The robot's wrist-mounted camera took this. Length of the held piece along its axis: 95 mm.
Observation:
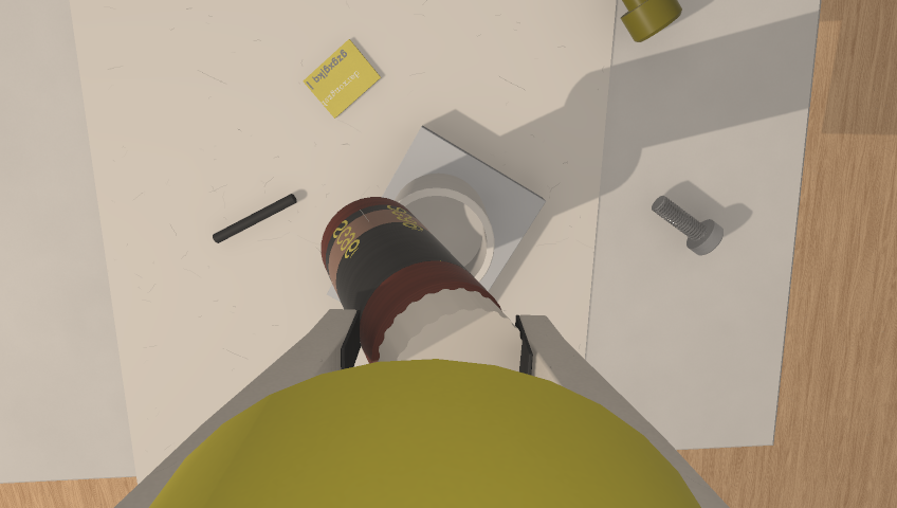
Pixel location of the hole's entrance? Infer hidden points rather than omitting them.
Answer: (436, 245)
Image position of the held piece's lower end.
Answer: (370, 243)
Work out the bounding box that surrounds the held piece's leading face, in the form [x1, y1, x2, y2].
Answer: [325, 200, 413, 285]
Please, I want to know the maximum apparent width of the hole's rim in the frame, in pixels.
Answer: 101 px
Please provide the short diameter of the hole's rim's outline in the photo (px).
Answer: 97 px
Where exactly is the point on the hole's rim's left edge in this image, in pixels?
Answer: (386, 245)
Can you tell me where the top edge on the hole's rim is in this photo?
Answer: (436, 195)
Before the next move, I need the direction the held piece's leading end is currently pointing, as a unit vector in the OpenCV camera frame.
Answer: [-0.37, -0.38, 0.85]
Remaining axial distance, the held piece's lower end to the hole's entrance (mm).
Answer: Unclear from nearly end-on: about 6 to 32 mm. A side view would settle it.
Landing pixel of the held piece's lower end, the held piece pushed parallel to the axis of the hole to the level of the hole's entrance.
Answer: (375, 235)
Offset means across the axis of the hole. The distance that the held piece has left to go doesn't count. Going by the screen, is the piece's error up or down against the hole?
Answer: The error is up on the screen.
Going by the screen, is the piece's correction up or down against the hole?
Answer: The correction is down on the screen.
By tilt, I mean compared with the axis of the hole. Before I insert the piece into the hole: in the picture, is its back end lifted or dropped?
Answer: Dropped
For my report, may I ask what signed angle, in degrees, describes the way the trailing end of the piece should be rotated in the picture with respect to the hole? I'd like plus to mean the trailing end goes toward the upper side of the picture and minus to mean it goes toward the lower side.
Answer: +8.5°
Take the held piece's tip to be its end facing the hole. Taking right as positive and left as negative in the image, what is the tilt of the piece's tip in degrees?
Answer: -21.2°
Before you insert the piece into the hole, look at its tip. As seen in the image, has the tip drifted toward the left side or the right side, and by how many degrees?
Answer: The left side, 21.2 degrees
